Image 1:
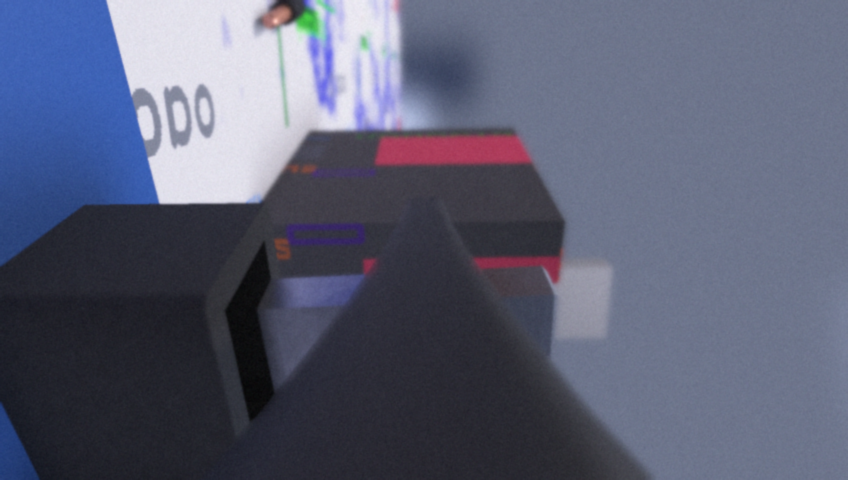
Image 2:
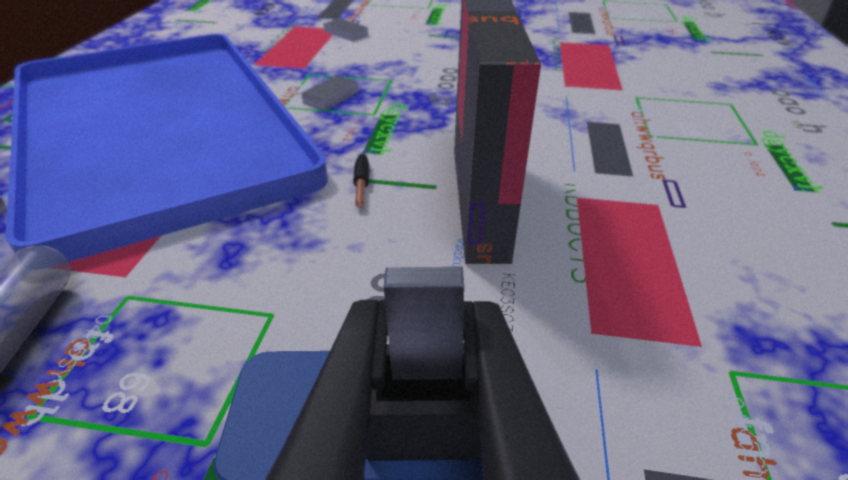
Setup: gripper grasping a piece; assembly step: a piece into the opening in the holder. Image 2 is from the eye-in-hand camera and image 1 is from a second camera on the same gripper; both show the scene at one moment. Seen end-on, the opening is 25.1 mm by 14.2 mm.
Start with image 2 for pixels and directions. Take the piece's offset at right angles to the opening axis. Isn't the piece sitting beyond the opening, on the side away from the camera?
Yes

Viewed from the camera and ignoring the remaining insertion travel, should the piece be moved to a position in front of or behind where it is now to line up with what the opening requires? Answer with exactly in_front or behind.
in_front

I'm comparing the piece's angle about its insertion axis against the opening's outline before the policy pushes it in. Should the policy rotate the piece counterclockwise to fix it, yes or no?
Yes.

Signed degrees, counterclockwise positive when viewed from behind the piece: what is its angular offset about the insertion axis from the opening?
-2

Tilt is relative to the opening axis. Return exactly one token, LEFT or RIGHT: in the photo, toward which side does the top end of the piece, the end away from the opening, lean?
LEFT

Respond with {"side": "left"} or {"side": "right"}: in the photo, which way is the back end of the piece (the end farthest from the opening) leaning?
{"side": "left"}

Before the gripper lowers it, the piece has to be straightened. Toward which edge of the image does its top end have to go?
Right
